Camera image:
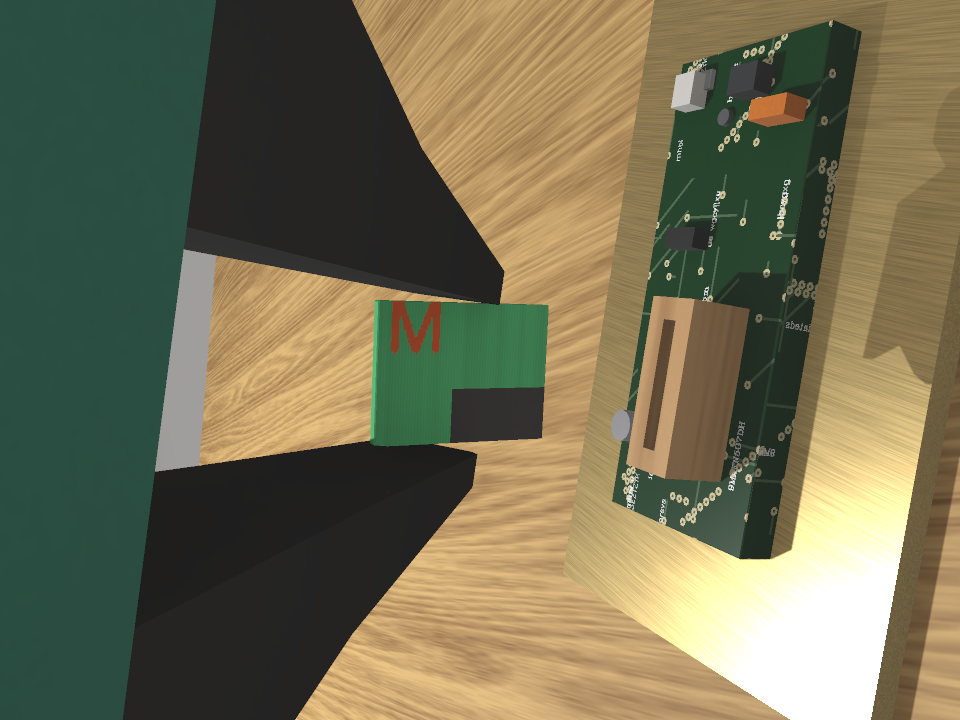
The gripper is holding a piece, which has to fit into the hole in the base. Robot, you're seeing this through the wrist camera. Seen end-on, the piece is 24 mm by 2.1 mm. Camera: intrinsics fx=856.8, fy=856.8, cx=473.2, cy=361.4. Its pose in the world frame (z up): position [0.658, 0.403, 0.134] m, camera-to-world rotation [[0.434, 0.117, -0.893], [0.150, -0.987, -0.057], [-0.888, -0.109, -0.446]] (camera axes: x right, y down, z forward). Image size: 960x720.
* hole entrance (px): [659, 384]
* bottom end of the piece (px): [542, 371]
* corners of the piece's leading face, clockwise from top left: [543, 304], [549, 305], [542, 438], [536, 436]
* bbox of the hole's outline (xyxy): [642, 319, 675, 451]
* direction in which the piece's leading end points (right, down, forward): [0.90, 0.00, 0.44]
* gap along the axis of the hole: 26.5 mm
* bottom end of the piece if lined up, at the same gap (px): [542, 370]
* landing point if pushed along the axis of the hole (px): [659, 385]
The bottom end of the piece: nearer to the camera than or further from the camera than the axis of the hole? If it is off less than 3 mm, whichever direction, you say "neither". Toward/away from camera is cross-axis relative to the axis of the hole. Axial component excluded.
neither
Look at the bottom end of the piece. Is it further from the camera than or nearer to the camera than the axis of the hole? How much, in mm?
0.2 mm nearer
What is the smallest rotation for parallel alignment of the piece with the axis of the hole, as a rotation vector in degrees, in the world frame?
[-7, 0, 0]
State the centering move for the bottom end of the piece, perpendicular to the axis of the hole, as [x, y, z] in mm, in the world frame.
[-0.2, 0.2, 0.0]
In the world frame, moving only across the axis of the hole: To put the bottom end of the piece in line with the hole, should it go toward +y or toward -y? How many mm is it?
0.2 mm +y
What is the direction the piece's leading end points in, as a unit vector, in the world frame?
[0.00, 0.11, -0.99]
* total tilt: 7°
